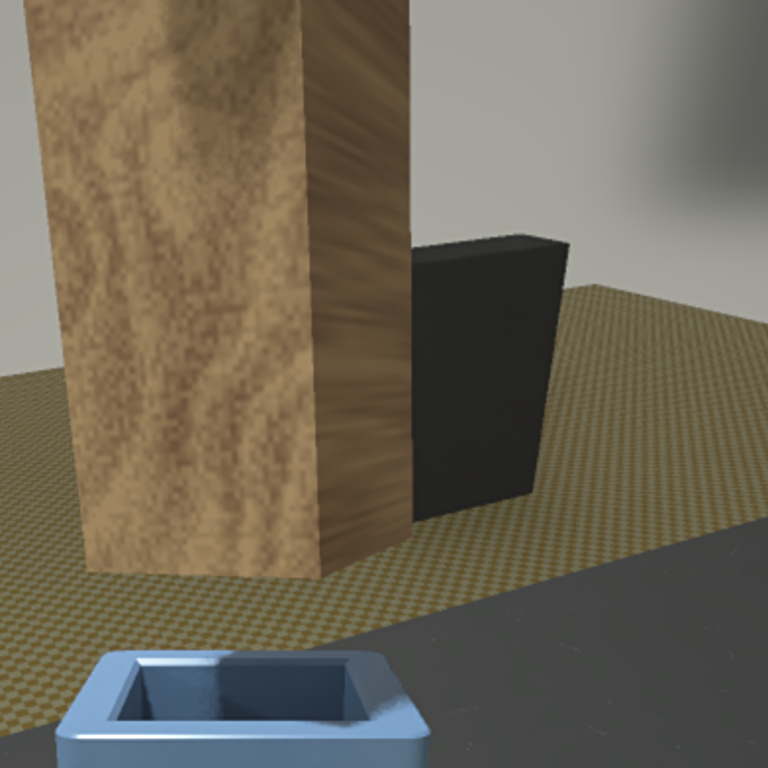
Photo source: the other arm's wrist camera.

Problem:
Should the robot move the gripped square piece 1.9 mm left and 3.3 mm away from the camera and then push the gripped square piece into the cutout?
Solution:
Not yet. Tilt the gripped square piece's rear end 3° right, pivoting on its tip. Turn it 28° counterclockwise, as seen from its rear end. Then make that move, and push it straight in.

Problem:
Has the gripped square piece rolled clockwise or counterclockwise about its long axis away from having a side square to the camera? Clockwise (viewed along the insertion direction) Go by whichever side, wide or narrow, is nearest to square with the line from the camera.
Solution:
clockwise

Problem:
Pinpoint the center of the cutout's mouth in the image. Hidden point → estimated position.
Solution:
(243, 685)

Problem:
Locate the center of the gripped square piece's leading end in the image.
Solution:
(257, 553)

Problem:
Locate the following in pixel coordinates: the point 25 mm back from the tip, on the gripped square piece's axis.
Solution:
(245, 341)

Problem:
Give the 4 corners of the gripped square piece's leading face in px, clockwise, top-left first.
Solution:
(87, 571), (212, 535), (412, 536), (320, 578)

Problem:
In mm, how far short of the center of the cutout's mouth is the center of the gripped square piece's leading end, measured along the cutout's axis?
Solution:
18.2 mm

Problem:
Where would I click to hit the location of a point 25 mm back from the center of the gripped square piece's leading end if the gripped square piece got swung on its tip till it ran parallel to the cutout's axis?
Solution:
(258, 341)

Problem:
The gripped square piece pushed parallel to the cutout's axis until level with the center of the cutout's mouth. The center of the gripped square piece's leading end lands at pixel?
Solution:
(256, 692)

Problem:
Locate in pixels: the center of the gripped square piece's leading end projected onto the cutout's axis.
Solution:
(243, 550)

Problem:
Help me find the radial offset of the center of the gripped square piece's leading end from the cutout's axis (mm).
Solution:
3.8
